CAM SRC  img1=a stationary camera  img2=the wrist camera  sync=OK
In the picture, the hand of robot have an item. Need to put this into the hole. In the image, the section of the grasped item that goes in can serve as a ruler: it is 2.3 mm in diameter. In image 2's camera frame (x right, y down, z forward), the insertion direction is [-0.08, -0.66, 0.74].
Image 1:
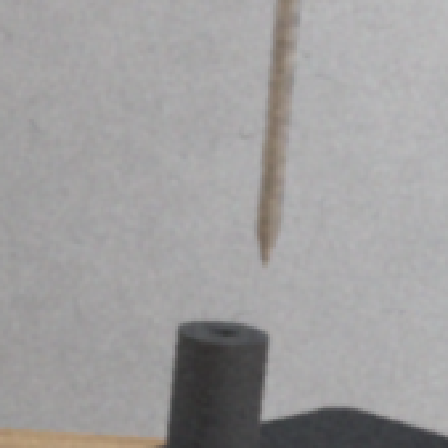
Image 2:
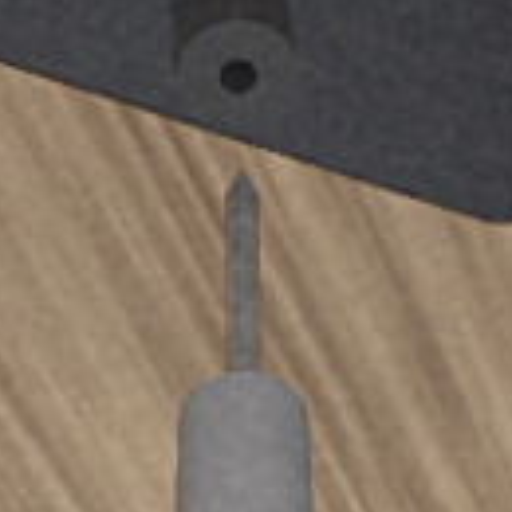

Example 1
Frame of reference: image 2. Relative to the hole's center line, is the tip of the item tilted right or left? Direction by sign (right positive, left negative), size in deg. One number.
3.5
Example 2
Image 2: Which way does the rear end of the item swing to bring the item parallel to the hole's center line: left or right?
Right
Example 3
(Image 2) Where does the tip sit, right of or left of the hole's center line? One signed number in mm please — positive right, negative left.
-1
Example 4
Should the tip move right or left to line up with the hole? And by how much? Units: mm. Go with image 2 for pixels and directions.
1 mm right
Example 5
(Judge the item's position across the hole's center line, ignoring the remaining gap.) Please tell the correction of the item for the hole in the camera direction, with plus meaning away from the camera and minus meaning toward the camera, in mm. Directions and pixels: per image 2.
-3 mm
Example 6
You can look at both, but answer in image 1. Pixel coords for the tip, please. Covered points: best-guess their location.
(264, 266)
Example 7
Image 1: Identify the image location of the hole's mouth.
(223, 332)
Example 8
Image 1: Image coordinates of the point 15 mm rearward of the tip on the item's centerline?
(278, 113)
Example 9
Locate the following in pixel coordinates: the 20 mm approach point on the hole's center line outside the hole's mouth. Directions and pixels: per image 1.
(244, 127)
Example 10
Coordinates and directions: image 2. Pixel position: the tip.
(241, 171)
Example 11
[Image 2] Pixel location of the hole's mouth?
(238, 76)
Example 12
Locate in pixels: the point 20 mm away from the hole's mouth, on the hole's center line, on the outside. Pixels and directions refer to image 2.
(258, 231)
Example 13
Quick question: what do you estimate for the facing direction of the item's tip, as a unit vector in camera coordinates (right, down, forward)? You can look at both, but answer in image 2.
[-0.02, -0.67, 0.75]
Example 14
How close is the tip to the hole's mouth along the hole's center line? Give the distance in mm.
7 mm
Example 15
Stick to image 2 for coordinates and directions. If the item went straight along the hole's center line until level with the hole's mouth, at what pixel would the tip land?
(235, 119)
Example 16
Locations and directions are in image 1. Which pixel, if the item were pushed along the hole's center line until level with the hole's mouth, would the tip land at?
(257, 339)
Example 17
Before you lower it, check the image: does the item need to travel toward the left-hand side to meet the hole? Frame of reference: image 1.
Yes
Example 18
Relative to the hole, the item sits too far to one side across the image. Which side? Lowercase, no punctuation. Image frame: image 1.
right
